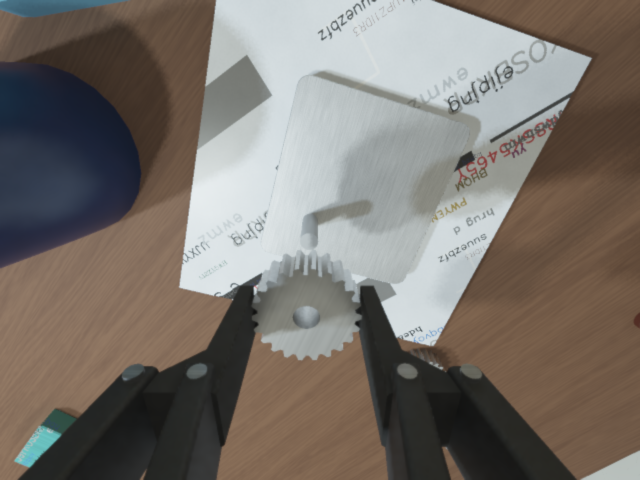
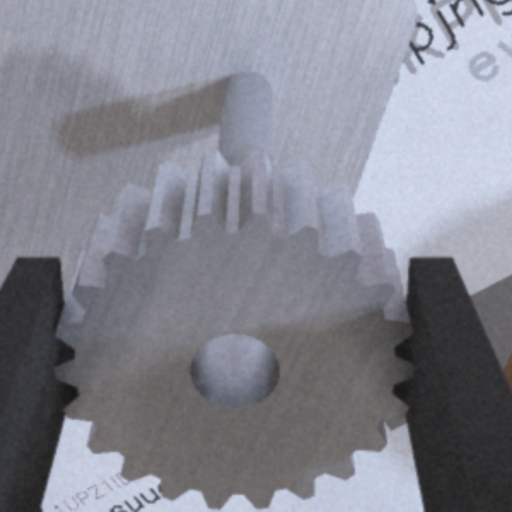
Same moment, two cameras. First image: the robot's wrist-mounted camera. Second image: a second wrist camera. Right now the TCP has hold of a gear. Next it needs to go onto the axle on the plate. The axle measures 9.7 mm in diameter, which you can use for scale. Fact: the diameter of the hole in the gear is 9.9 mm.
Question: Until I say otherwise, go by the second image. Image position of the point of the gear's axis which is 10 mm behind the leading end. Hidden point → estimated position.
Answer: (236, 342)

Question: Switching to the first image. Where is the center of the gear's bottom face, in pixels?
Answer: (307, 294)

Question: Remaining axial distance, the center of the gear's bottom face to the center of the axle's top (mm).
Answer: 43 mm

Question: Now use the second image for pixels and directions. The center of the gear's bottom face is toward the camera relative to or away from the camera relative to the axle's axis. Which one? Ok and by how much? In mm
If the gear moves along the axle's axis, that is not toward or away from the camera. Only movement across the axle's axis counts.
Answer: 4 mm toward

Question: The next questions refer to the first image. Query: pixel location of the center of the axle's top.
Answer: (309, 241)

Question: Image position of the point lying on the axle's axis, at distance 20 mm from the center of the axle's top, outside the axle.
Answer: (308, 258)

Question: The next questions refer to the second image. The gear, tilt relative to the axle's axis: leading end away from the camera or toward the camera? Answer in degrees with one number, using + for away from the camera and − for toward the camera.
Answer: 0

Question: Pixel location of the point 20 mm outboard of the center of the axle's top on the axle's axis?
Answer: (243, 231)

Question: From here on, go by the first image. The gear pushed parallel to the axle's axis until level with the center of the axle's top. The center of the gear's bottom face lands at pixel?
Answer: (309, 249)

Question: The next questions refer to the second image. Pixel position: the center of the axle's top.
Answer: (245, 169)

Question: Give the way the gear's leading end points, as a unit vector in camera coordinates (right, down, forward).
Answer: [0.00, -0.39, 0.92]

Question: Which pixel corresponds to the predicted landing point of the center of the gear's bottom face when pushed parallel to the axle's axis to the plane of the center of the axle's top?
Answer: (244, 145)

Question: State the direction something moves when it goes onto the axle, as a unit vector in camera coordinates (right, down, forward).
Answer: [0.00, -0.39, 0.92]

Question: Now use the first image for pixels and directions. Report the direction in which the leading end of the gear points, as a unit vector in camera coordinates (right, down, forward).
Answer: [0.00, -0.39, 0.92]

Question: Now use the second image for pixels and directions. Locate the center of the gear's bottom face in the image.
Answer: (238, 293)
